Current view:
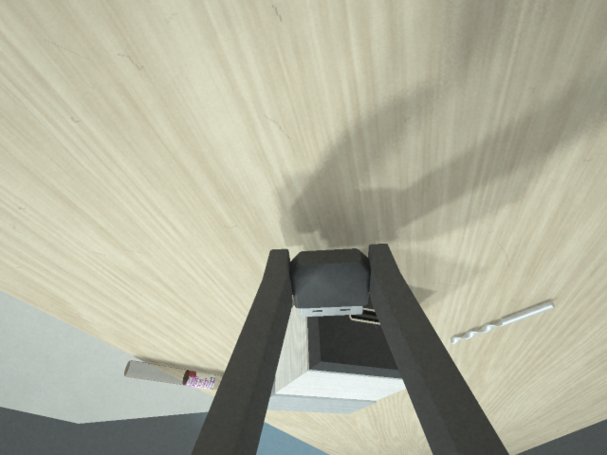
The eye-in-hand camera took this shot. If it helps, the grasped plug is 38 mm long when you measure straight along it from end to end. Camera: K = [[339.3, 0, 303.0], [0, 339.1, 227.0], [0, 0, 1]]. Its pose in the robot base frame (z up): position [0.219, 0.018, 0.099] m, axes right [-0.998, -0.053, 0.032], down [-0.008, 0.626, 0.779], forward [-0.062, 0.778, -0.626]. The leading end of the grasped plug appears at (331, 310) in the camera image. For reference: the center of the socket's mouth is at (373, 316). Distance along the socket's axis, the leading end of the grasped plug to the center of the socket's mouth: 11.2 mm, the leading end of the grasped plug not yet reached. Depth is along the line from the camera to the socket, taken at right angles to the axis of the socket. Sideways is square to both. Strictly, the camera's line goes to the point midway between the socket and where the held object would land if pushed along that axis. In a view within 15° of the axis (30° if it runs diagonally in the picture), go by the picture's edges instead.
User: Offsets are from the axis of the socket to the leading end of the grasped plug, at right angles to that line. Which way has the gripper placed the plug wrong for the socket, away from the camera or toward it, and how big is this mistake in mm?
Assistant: Toward the camera, 29.9 mm.
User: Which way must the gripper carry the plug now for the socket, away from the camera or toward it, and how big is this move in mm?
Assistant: Away from the camera, 29.9 mm.
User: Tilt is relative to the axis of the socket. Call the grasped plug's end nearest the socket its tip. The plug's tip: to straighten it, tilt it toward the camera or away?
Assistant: Toward, by 17°.
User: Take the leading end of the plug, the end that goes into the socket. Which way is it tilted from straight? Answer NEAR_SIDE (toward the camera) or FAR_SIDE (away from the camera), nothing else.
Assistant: FAR_SIDE
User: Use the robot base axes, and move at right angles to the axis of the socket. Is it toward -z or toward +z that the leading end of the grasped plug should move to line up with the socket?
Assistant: -z
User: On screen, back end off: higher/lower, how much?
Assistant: Higher, 25°
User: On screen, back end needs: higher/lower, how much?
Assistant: Lower, 25°
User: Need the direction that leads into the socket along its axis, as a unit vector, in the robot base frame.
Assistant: [0.36, 0.93, 0.00]
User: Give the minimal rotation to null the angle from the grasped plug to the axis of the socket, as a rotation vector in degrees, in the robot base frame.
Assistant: [-9, 3, -28]
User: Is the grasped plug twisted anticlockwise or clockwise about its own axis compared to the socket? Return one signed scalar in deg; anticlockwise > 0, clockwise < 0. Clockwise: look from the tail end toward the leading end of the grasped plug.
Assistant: -3
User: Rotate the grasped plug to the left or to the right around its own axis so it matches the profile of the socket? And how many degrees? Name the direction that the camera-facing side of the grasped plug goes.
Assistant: Right, 3 degrees
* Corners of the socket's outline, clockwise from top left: (349, 307), (395, 315), (397, 325), (351, 318)
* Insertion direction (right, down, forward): [-0.40, 0.58, 0.71]
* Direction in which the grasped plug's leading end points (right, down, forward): [0.08, 0.74, 0.67]
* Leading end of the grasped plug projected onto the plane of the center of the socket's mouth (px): (321, 319)
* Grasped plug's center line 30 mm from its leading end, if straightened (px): (364, 281)
